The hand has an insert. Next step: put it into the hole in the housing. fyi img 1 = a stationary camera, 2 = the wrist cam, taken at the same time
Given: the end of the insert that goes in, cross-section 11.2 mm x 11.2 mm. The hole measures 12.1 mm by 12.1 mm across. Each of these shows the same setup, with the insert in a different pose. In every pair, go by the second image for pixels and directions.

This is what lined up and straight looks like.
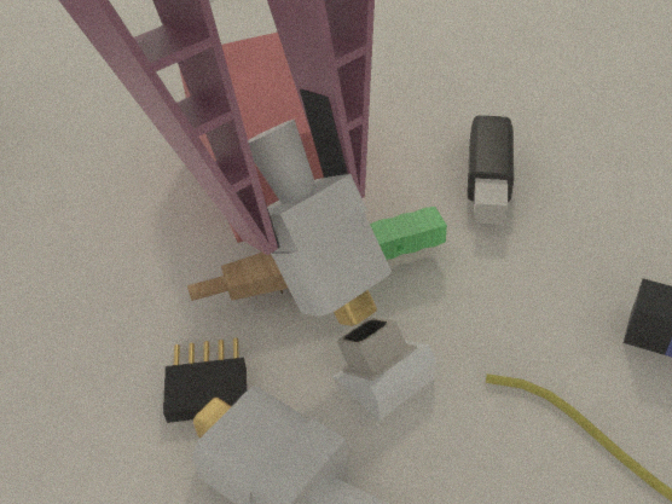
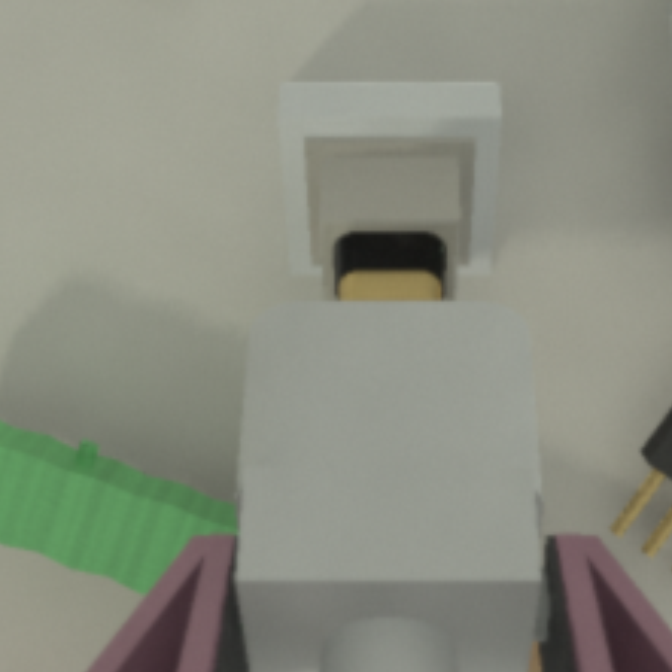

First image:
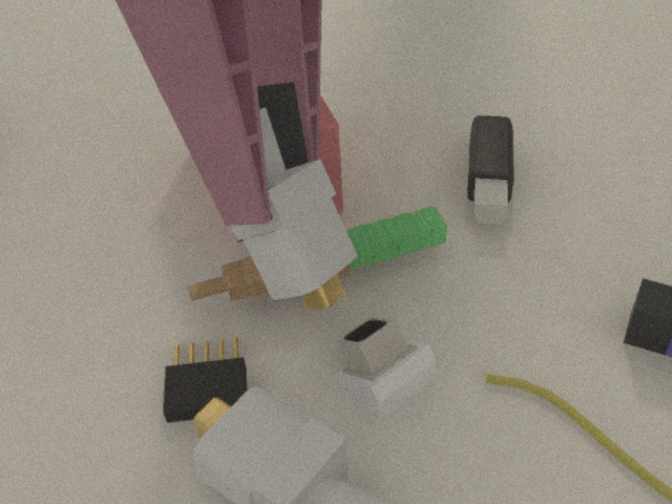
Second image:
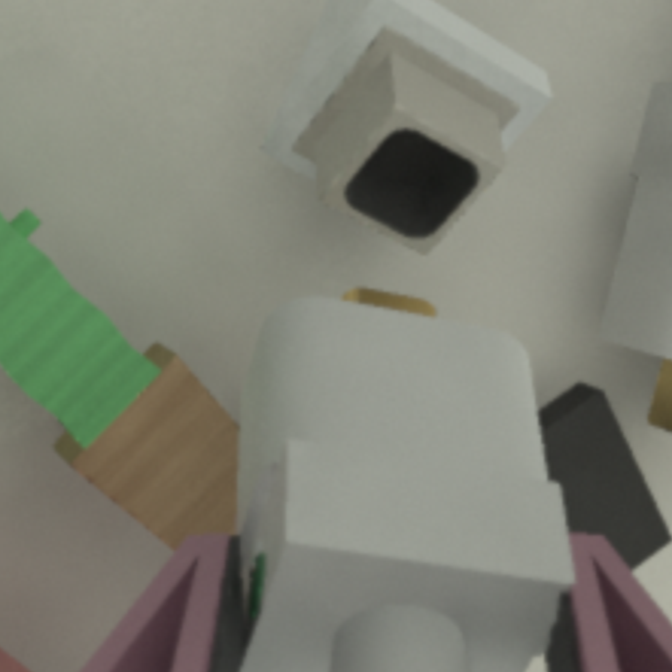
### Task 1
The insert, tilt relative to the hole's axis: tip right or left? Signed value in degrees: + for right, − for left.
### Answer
1
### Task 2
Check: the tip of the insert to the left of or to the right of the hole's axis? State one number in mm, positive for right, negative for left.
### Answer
-5.2
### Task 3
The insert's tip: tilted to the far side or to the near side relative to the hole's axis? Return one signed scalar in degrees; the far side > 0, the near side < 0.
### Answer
1
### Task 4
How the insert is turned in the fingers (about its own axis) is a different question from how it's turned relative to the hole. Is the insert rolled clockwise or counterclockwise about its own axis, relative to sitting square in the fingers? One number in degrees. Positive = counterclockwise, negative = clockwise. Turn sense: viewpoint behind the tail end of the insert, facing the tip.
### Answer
-16
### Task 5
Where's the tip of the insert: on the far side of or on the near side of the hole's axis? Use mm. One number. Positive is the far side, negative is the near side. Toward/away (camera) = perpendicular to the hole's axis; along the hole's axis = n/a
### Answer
10.6
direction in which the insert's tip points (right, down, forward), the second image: [-0.05, -0.73, 0.68]
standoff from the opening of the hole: 11.9 mm

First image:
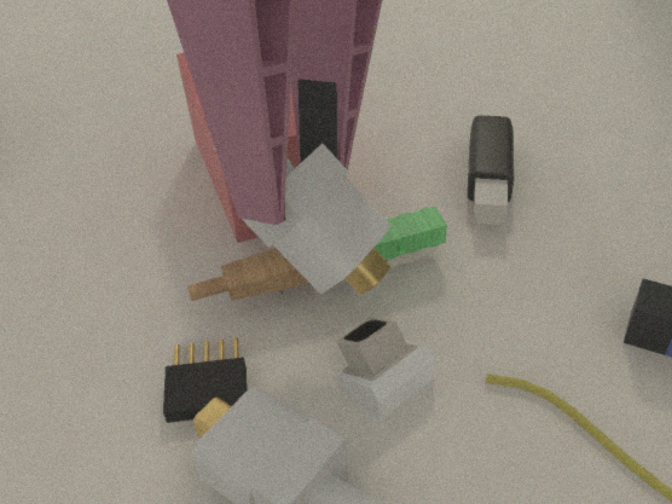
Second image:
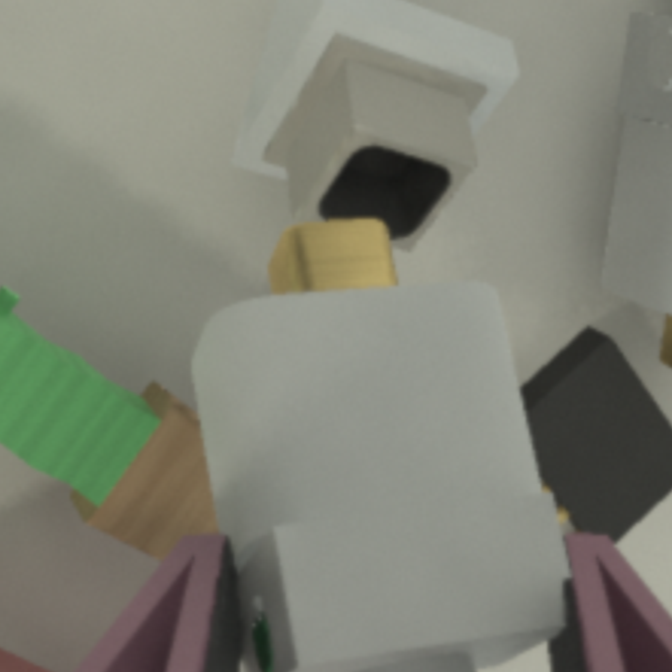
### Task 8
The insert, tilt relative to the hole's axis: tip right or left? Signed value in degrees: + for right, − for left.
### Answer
-3
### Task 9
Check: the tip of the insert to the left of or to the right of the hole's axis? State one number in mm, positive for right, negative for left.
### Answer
-7.1
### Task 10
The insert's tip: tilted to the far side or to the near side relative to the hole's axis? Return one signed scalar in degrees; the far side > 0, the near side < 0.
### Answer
-19
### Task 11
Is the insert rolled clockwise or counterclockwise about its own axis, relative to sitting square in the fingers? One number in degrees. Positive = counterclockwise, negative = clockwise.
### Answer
-16
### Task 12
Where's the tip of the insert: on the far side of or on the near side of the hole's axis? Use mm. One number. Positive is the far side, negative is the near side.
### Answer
-7.8
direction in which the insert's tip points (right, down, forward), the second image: [-0.19, -0.95, 0.25]
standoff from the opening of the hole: 13.2 mm
